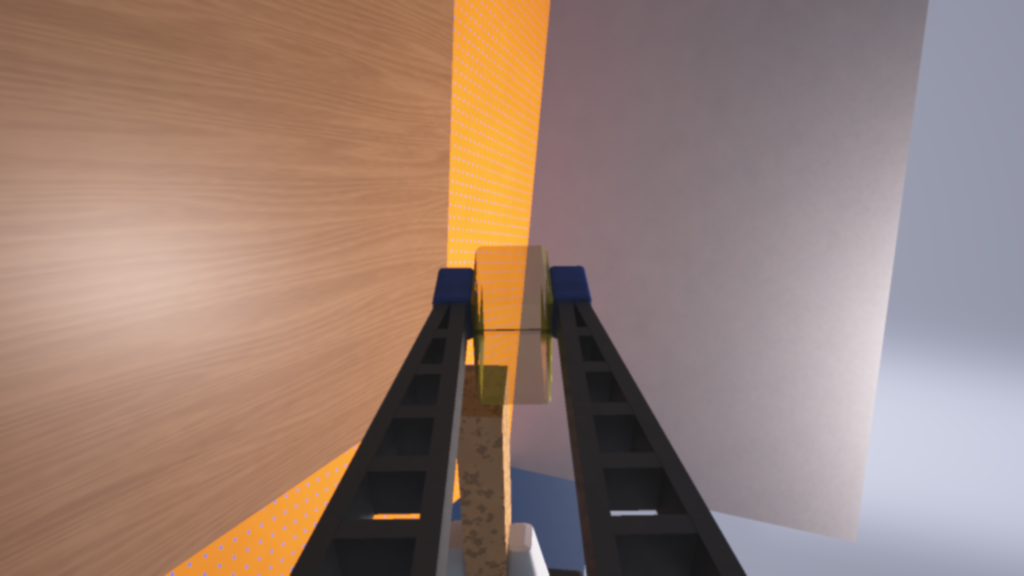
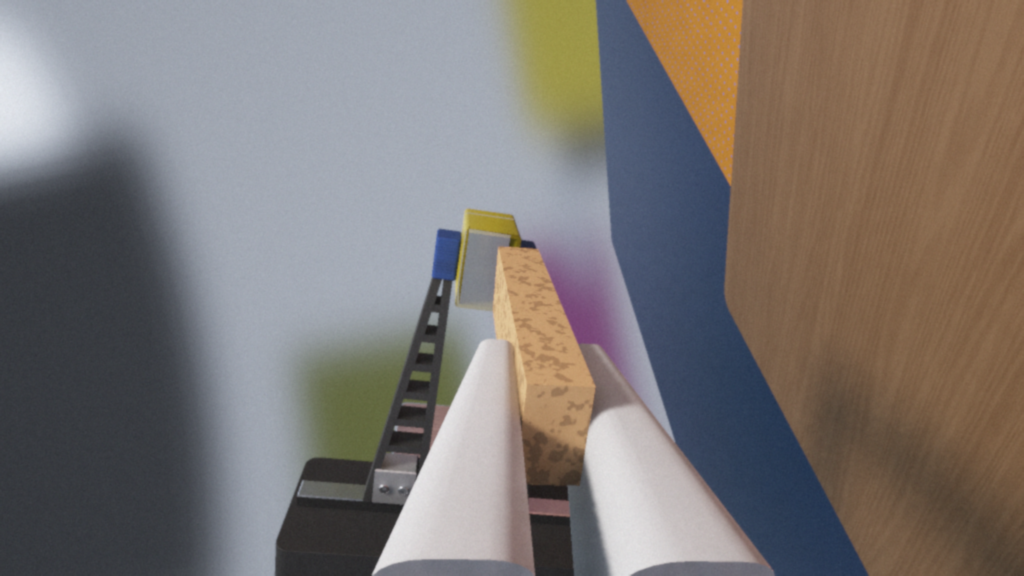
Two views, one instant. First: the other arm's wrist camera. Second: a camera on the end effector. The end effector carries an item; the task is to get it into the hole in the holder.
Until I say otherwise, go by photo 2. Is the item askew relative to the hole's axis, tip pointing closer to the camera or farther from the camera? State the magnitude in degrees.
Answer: 0.0°
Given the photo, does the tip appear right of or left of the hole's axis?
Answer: Right
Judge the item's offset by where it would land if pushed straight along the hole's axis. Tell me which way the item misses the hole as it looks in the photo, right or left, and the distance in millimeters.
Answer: Right, 8 millimeters
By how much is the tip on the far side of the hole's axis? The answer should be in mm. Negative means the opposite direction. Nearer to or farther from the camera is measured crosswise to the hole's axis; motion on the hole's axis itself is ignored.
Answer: 2
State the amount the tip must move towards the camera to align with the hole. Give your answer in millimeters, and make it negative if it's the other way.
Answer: 2
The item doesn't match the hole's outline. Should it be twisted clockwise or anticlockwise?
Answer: clockwise
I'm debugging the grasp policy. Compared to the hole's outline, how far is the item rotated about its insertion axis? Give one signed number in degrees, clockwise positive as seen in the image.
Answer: -3.9°
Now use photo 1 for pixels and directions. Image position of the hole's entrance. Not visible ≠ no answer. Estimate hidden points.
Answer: [513, 369]
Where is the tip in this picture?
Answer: [482, 389]
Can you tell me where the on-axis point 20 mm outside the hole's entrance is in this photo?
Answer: [513, 425]
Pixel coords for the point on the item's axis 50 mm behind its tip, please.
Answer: [487, 512]
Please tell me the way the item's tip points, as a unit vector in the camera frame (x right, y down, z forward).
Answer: [-0.01, -0.86, -0.51]
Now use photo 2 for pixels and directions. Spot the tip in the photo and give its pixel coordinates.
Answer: [515, 280]
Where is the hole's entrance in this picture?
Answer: [487, 272]
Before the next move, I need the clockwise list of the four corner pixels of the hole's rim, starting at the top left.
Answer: [469, 232], [517, 239], [505, 309], [459, 303]
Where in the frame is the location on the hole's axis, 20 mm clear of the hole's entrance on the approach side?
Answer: [490, 293]
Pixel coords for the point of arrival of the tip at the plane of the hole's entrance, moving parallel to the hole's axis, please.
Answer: [513, 273]
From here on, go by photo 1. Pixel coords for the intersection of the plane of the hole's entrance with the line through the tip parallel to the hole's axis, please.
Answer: [481, 368]
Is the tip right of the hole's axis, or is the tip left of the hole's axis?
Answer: Left
